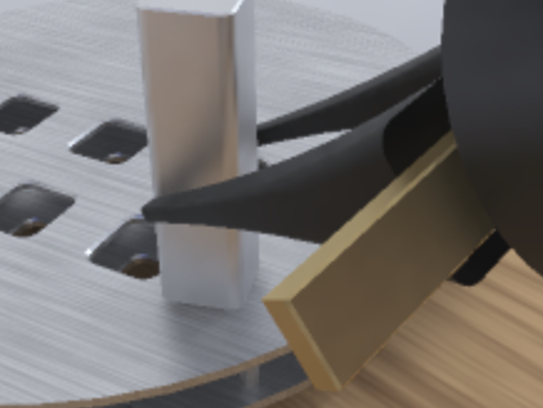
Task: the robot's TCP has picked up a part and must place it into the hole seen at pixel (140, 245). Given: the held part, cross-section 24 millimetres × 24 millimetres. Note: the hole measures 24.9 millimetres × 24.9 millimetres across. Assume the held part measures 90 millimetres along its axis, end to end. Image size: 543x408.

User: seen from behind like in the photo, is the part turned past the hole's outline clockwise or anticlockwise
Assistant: anticlockwise
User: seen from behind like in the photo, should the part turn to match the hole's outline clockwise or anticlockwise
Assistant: clockwise
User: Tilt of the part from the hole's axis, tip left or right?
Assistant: Left
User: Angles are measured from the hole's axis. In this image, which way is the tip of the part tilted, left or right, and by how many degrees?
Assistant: Left, 2.2 degrees
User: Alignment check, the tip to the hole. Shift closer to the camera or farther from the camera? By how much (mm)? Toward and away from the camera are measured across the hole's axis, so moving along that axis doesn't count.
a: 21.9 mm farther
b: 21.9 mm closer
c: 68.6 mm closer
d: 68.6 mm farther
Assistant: a
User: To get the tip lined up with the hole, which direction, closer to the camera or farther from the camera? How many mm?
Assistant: 21.9 mm farther
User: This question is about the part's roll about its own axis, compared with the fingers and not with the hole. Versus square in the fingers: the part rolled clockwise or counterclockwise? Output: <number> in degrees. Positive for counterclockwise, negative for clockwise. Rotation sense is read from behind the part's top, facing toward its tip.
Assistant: 29.6
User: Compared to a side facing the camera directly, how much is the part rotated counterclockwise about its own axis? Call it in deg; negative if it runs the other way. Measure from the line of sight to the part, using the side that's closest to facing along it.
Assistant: -18.2
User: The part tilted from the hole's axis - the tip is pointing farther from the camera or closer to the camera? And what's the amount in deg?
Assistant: 1.8° farther
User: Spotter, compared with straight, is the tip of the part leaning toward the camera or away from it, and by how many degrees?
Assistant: Away from the camera, 1.8°
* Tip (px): (211, 278)
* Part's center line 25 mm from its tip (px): (208, 208)
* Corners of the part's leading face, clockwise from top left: (185, 248), (260, 259), (240, 311), (160, 299)
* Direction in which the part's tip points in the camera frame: [-0.01, 0.85, 0.53]
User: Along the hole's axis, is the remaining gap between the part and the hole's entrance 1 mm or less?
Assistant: Yes
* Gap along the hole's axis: 0.8 mm
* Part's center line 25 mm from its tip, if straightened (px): (204, 207)
